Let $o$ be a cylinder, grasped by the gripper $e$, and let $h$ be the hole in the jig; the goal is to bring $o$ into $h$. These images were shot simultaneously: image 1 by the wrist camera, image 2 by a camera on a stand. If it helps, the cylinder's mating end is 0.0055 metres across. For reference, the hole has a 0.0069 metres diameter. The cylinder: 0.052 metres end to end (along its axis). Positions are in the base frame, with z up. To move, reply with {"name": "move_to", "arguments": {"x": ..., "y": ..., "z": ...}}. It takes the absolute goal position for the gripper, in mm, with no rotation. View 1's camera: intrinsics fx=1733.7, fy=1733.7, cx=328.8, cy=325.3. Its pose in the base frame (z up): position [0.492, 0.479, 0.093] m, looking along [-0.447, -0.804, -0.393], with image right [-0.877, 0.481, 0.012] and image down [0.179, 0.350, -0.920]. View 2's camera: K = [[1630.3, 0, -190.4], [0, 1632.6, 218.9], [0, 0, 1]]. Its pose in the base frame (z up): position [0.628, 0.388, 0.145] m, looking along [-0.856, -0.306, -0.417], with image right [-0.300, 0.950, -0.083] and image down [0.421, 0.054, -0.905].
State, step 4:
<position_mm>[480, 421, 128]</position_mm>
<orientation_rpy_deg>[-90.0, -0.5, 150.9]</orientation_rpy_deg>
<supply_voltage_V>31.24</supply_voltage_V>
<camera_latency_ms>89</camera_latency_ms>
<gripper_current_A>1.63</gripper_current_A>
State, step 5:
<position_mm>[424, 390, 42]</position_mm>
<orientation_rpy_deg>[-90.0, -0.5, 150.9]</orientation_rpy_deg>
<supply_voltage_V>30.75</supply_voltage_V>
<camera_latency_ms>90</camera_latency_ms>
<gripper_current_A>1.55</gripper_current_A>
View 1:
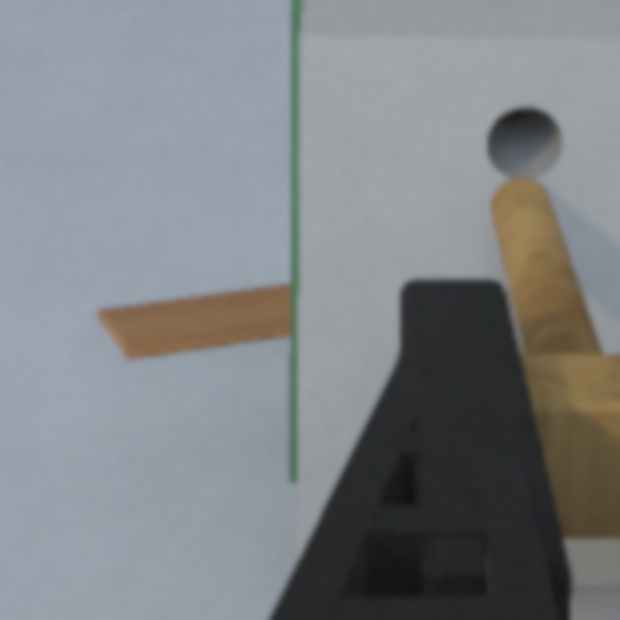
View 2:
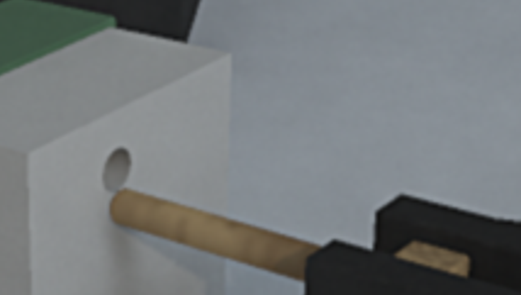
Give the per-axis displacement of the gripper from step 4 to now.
[-56, -31, -86]

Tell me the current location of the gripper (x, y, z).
[424, 390, 42]
